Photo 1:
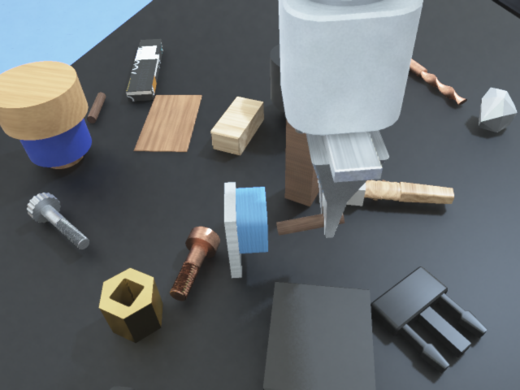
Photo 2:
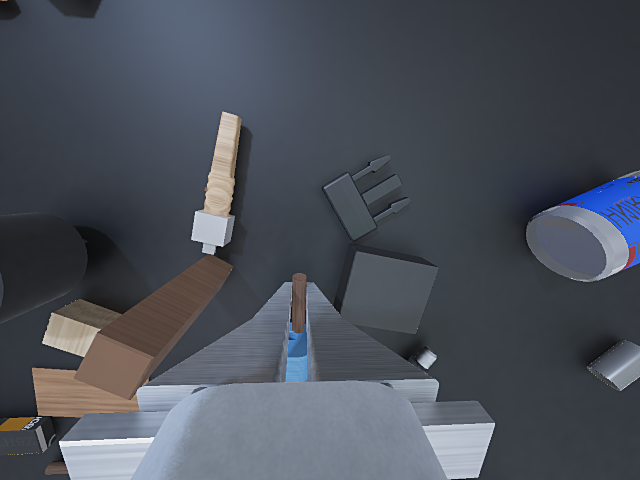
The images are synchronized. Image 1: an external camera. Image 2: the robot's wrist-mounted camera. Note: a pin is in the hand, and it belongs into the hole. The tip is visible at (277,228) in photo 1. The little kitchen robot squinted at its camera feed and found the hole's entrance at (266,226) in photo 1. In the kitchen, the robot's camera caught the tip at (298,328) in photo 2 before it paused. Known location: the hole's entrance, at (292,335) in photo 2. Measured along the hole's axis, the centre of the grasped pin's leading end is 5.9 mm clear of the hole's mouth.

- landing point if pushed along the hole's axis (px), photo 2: (297,337)
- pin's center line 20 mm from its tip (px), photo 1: (314,222)
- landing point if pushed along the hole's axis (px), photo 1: (267,229)
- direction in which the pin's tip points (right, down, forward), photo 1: [-0.97, 0.19, 0.12]
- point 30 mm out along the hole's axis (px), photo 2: (293,288)
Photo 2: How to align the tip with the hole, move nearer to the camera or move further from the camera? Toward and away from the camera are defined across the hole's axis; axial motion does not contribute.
further
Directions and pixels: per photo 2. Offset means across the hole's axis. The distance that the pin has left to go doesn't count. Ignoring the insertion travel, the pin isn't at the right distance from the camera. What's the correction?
Move it farther from the camera.
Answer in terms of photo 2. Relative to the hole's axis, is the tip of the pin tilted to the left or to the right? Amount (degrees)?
0 deg
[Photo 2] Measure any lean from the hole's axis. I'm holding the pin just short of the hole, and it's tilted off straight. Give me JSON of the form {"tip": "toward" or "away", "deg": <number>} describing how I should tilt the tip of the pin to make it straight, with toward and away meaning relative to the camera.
{"tip": "toward", "deg": 11}
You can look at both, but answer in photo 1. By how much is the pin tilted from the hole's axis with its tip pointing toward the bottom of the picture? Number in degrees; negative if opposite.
7
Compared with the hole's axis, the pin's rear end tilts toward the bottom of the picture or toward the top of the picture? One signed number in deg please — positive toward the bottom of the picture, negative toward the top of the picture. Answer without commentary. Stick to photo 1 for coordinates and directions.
-7
